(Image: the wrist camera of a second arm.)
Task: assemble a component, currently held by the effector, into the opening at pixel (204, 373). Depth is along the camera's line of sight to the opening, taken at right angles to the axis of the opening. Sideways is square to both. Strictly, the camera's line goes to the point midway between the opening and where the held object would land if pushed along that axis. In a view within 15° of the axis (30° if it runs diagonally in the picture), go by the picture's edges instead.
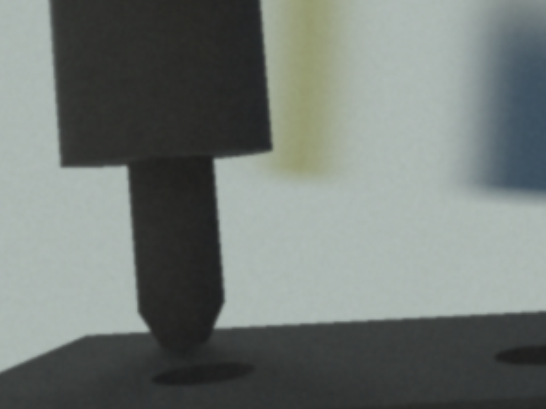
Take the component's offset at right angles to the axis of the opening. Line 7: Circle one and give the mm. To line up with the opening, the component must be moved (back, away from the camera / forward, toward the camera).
Forward, toward the camera, 11 mm
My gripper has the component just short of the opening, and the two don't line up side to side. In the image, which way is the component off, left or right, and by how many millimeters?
Left, 1 mm
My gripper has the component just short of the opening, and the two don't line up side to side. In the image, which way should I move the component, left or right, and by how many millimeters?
Right, 1 mm
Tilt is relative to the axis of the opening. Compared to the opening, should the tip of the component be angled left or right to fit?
Left.
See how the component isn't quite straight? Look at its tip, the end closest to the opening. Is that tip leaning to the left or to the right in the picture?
Right
